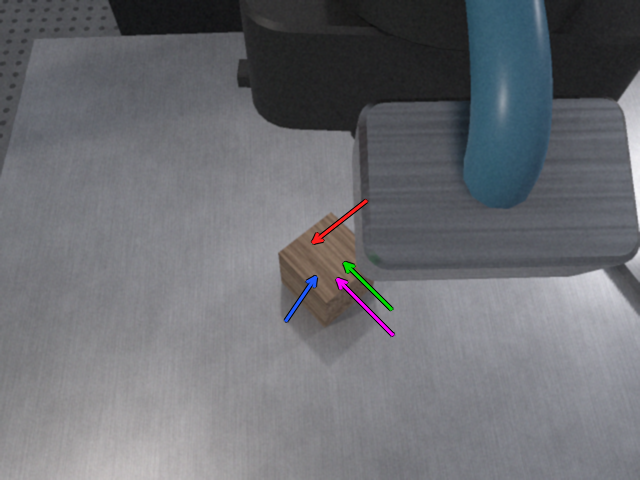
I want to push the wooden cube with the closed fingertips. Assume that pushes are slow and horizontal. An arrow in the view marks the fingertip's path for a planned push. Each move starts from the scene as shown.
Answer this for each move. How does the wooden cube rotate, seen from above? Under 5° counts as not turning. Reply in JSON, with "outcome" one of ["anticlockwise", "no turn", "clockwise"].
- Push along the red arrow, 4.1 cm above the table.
{"outcome": "anticlockwise"}
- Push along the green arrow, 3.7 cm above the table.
{"outcome": "anticlockwise"}
